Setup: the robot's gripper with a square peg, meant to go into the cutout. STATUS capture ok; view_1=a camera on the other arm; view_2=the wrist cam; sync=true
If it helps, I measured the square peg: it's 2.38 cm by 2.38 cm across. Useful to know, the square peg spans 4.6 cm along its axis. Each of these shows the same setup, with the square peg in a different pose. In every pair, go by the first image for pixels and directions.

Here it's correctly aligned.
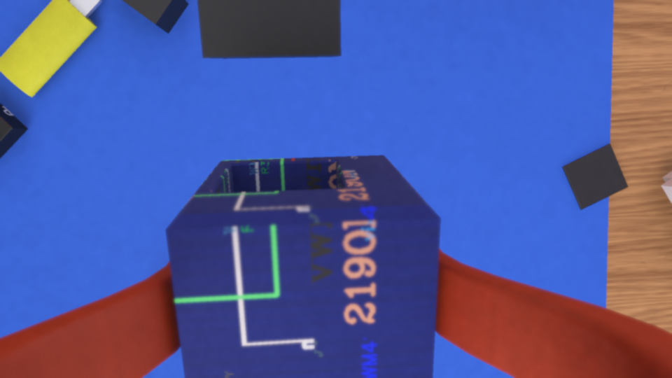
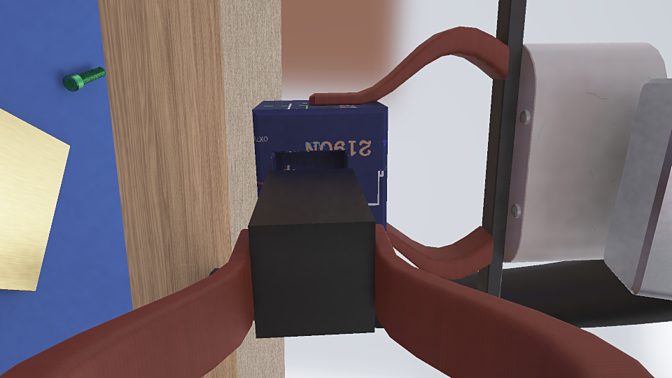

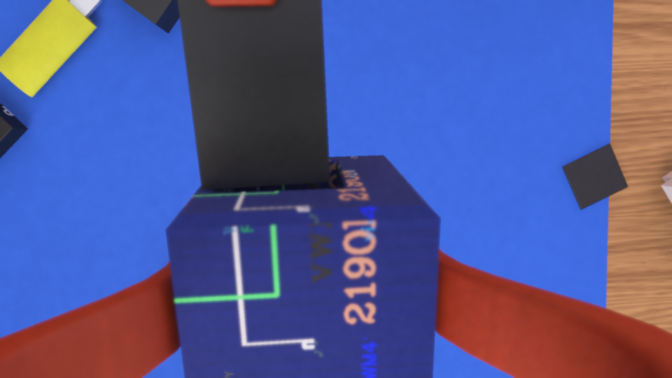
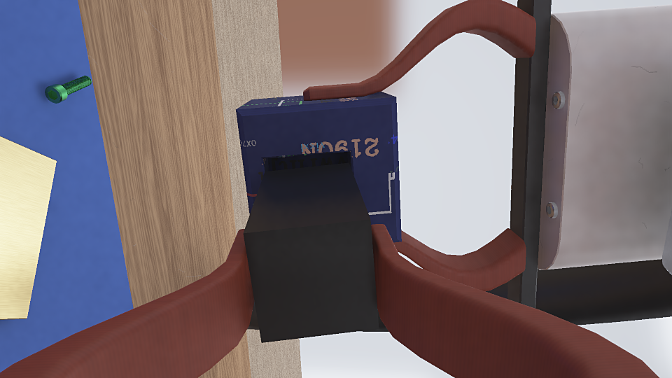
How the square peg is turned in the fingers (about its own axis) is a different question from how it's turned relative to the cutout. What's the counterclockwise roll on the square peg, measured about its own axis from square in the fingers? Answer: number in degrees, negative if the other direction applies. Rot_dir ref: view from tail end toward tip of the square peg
5

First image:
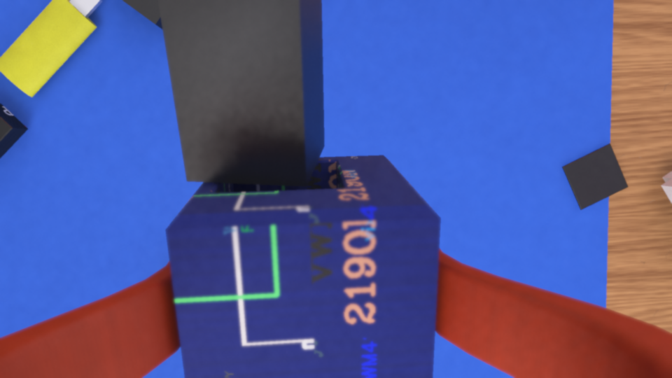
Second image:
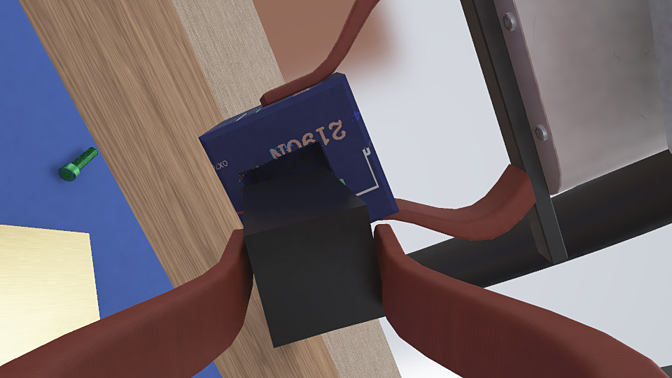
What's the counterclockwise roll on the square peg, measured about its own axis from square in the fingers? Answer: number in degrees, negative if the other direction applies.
11

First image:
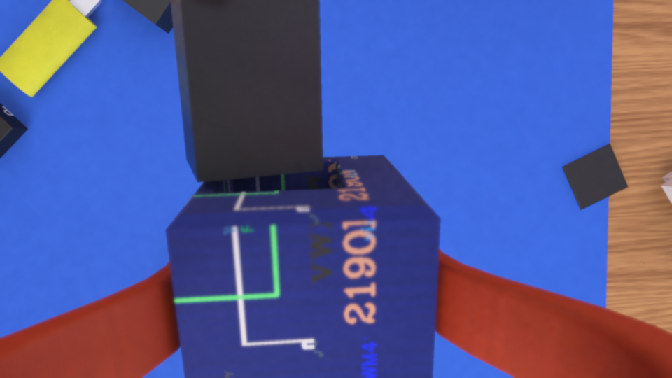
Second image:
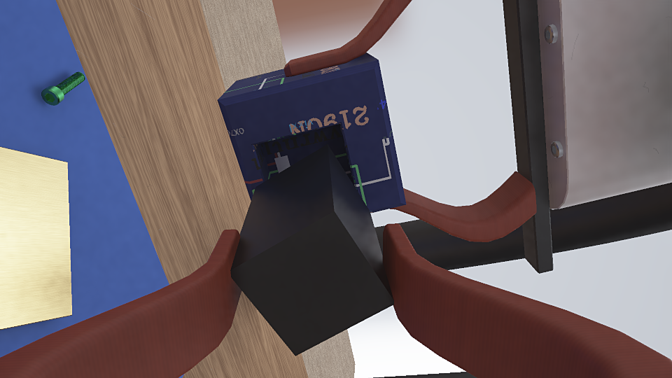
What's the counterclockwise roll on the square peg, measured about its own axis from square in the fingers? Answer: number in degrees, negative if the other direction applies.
31

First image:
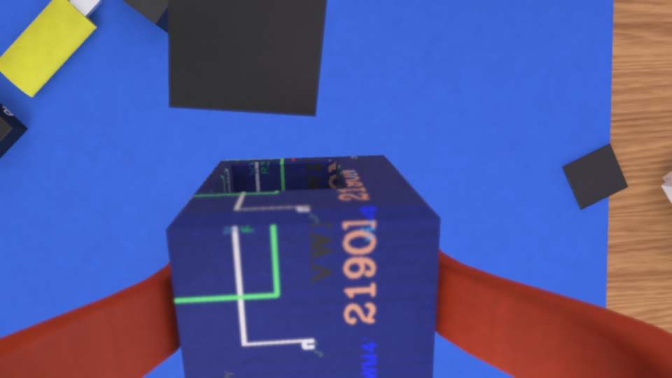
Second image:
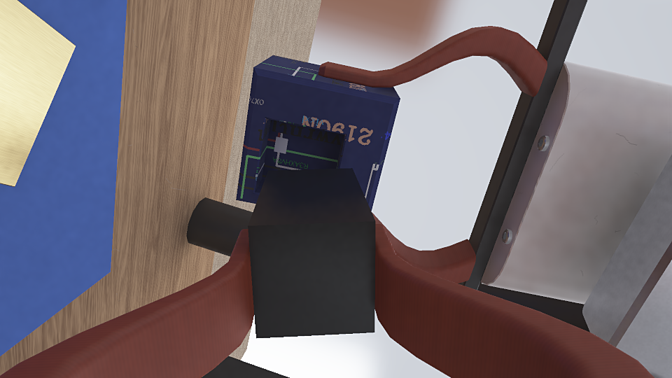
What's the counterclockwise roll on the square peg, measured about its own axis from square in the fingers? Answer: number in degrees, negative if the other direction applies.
0
